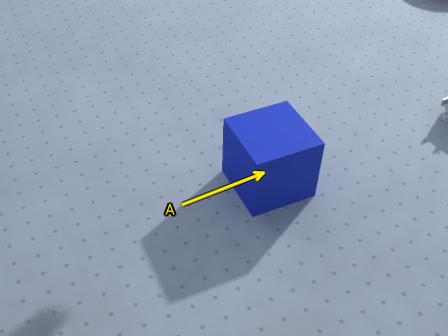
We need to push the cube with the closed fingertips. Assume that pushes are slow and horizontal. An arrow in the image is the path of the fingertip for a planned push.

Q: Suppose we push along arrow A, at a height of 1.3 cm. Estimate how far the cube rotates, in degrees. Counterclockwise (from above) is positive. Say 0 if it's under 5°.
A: 0
